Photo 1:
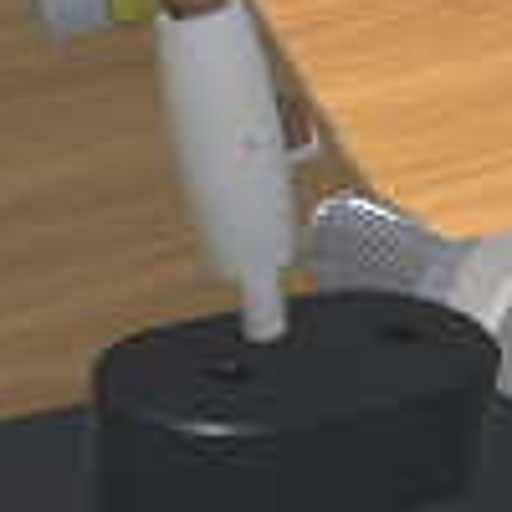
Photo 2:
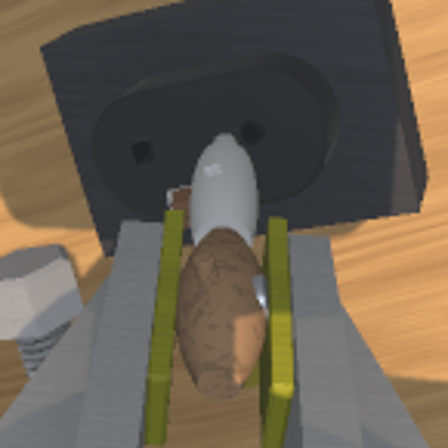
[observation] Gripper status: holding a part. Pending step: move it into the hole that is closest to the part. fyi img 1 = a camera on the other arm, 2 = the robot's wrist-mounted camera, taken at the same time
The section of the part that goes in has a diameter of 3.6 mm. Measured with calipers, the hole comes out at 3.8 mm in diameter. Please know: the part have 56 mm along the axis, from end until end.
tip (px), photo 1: (266, 332)
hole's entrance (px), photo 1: (229, 374)
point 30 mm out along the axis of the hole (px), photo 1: (264, 23)
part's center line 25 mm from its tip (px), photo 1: (205, 45)
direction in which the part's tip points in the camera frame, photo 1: [0.26, 0.87, 0.41]
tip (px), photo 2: (225, 144)
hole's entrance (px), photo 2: (252, 133)
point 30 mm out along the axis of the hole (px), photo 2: (193, 204)
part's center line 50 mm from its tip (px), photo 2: (220, 350)
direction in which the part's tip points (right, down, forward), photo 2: [0.03, -0.53, 0.85]
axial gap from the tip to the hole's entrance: 0.3 cm
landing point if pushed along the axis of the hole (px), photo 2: (230, 137)
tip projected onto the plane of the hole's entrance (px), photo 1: (263, 366)
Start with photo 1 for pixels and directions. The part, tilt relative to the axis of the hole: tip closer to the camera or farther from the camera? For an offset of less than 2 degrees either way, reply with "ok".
ok
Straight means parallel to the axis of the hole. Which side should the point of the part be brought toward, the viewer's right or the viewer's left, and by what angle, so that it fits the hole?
The viewer's left, 17°
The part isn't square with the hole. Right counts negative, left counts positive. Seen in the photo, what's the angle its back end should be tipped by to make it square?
-17°
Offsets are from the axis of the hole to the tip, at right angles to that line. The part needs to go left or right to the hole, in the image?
Left
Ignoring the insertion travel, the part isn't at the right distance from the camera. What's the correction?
Bring it closer to the camera.
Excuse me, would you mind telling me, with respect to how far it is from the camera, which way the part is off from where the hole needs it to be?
Too far from the camera
